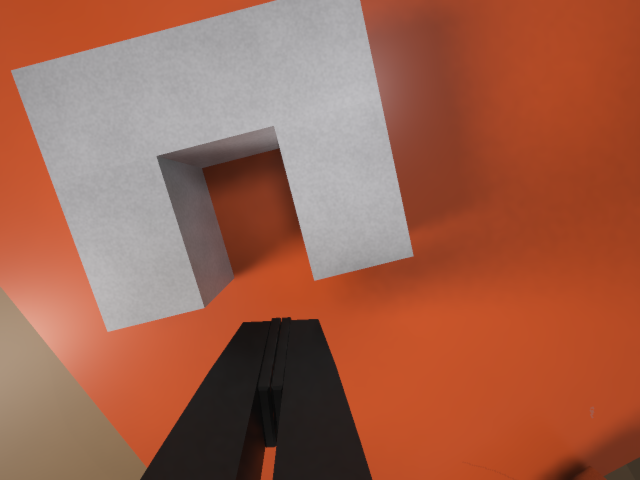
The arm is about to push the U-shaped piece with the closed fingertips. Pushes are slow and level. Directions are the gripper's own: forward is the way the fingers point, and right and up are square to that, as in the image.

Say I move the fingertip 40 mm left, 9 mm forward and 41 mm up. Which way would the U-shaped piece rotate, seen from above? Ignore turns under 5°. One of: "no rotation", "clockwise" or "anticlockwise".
clockwise
